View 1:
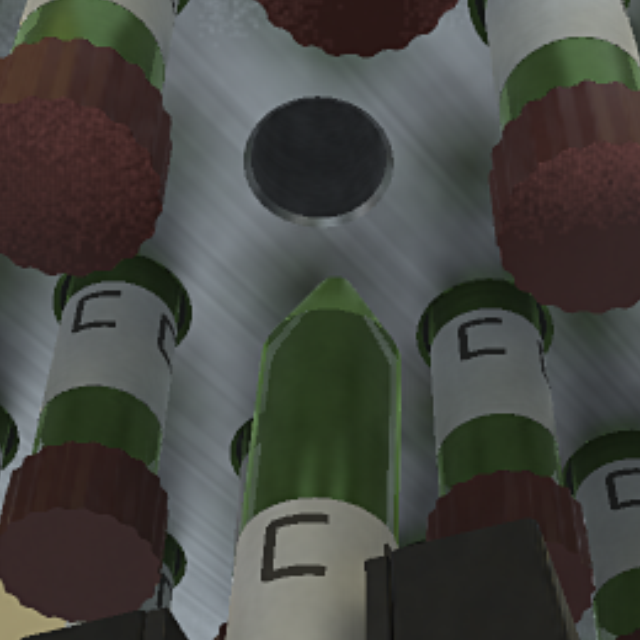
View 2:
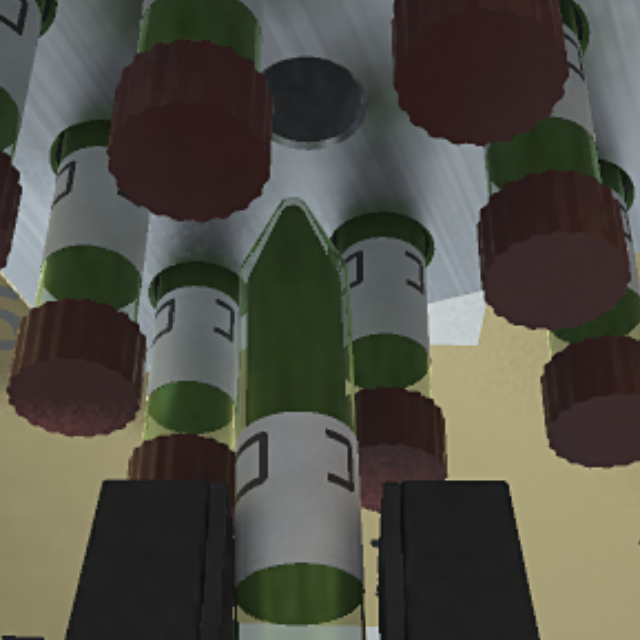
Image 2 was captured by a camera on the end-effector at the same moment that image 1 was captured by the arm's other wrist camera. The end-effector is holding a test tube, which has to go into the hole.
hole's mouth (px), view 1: (318, 164)
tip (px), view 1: (336, 289)
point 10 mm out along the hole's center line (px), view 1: (316, 242)
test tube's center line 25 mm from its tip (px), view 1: (317, 560)
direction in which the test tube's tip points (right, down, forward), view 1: [0.04, -0.69, 0.72]
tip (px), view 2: (292, 205)
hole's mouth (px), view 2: (307, 104)
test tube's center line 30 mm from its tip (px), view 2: (298, 508)
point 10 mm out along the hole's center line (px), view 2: (305, 182)
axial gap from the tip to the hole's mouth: 14.2 mm
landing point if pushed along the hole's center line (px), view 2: (295, 93)
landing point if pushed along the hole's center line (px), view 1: (337, 175)
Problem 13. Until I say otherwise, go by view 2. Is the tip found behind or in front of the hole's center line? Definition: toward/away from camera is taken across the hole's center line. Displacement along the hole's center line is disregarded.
in front
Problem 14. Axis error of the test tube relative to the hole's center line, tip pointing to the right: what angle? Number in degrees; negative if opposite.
-2
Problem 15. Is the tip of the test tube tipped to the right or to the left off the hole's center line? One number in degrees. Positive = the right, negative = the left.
-2
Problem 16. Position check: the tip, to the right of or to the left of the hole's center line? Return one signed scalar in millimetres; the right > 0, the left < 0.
-1.0
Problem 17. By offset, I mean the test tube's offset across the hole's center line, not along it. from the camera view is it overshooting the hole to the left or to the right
to the left
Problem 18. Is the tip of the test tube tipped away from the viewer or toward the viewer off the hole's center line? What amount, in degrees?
0°
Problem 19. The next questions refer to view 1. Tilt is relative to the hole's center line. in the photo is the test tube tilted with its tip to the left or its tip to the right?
right
